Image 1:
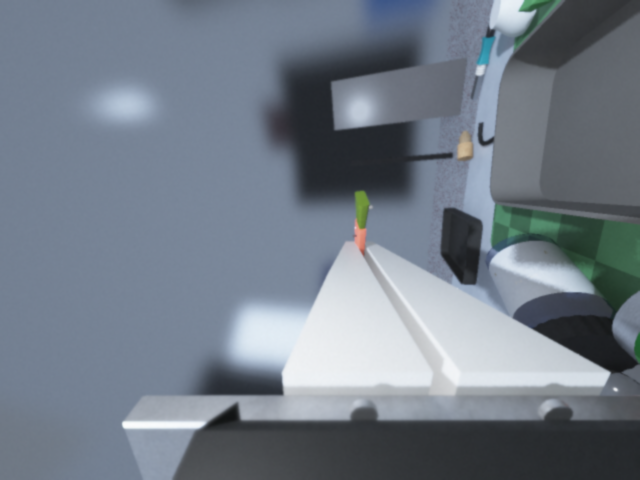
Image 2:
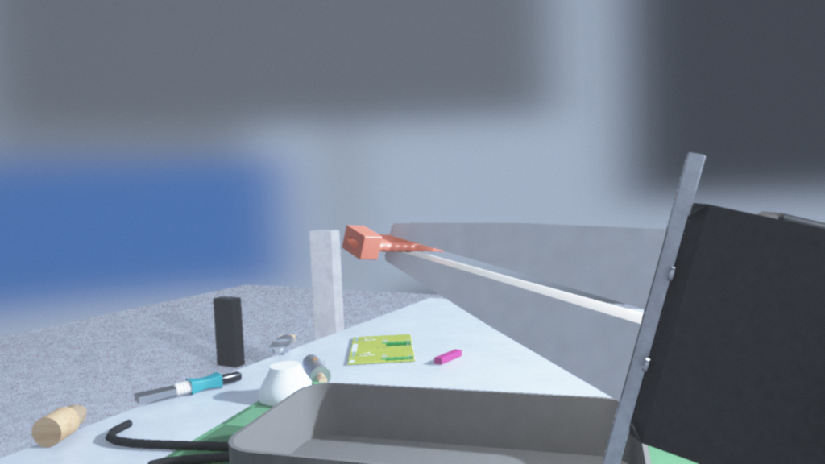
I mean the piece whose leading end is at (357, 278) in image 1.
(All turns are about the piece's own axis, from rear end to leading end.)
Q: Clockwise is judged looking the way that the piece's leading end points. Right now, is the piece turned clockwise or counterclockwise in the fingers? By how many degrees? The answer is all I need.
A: counterclockwise, 6°
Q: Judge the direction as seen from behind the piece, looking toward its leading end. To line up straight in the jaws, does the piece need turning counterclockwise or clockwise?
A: clockwise
